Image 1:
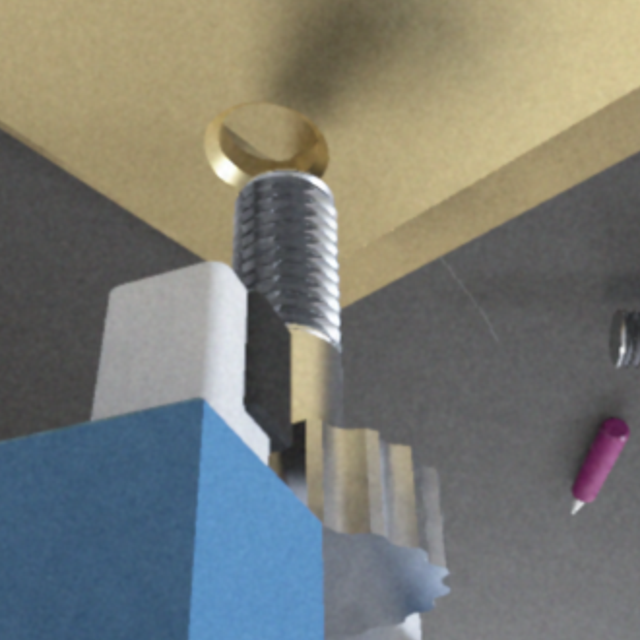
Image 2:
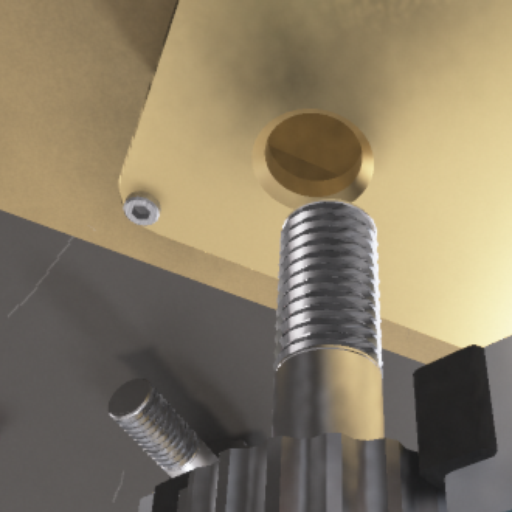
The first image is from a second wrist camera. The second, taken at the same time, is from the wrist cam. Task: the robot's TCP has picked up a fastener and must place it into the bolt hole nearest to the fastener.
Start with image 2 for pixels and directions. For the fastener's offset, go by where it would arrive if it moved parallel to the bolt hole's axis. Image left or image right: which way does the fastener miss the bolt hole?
Image right

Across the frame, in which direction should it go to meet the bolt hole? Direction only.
left

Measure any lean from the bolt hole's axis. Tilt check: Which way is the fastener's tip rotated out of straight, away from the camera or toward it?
The tip is rotated 6° toward the camera.

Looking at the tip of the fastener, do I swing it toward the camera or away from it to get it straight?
Away

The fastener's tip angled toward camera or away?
toward

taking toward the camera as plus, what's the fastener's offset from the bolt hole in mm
-3.7 mm

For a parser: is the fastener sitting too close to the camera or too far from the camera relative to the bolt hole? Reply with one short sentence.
It is too far from the camera.

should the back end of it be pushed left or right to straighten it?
left

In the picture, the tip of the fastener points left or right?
left

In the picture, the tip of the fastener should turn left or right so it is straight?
right
